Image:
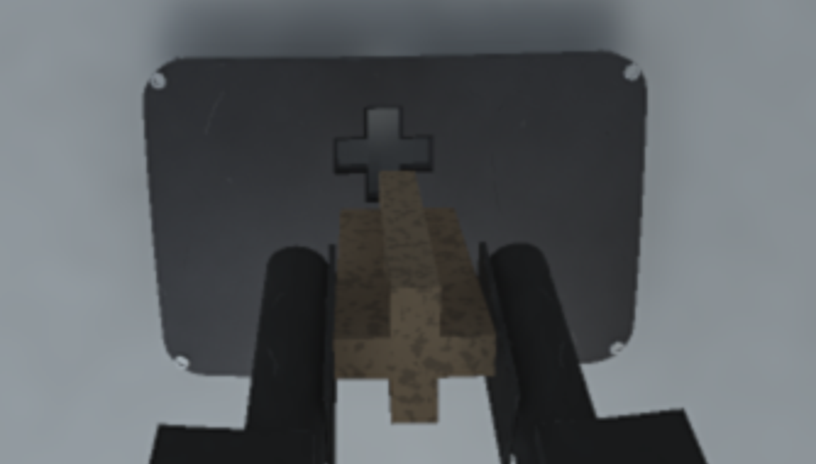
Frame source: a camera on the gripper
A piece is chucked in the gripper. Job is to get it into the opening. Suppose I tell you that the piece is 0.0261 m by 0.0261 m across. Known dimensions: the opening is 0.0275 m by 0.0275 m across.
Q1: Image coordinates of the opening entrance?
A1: [383, 155]

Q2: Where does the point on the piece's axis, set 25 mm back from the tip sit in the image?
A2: [402, 266]

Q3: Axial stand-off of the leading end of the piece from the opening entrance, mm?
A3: Can't tell exactly from this far: about 49 to 76 mm. A closer look would help.

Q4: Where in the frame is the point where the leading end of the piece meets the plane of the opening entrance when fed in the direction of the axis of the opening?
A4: [388, 156]
